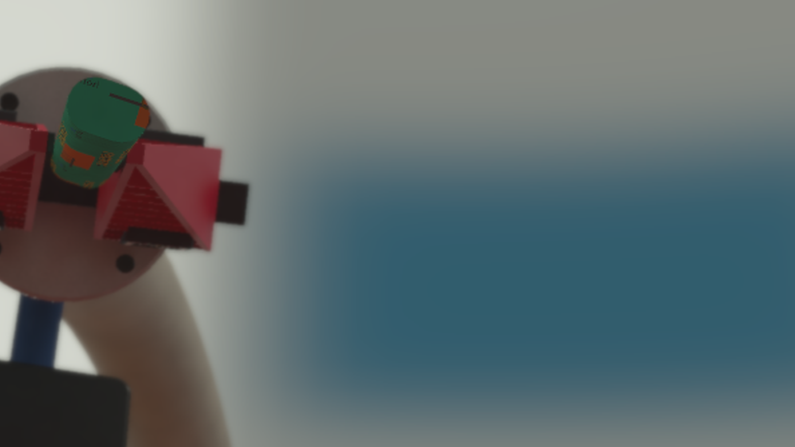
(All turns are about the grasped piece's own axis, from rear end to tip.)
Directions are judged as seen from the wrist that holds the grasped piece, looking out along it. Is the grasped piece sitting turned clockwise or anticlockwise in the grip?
anticlockwise
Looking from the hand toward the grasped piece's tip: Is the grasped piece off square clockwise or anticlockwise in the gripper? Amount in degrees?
anticlockwise, 11 degrees
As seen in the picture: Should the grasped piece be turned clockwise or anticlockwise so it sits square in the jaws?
anticlockwise
